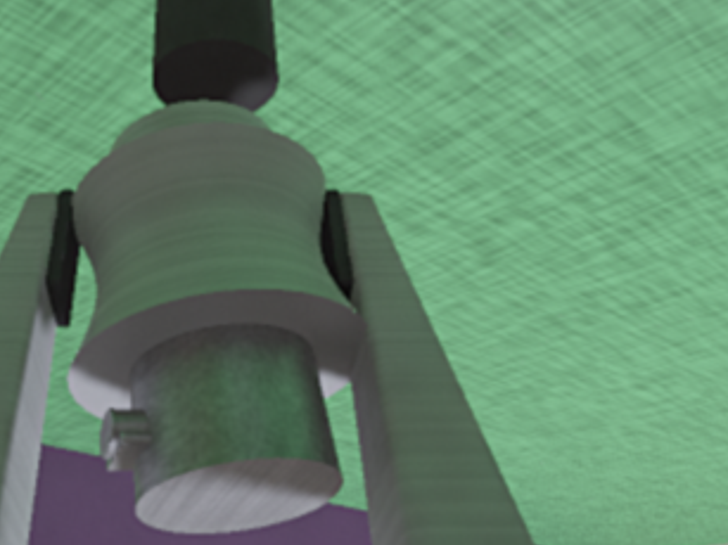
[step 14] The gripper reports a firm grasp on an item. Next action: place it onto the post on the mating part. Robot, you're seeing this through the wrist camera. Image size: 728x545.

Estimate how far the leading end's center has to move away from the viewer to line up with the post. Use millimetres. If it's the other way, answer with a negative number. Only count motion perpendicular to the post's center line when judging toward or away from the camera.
-4.1
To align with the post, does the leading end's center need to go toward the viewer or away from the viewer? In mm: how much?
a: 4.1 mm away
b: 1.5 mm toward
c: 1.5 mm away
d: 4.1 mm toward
d
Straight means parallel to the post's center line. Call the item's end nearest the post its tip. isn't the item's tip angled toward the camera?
no
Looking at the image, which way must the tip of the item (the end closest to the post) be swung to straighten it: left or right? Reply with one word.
right
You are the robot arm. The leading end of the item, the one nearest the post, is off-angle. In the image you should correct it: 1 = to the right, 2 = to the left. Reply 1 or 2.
1
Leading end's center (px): (193, 159)
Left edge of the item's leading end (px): (107, 167)
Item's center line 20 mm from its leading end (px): (209, 277)
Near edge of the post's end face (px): (215, 39)
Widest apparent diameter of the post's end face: 128 px
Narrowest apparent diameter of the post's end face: 81 px
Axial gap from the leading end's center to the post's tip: 11.4 mm
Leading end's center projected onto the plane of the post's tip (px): (193, 99)
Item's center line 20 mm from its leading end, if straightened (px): (192, 286)
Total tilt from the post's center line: 9°
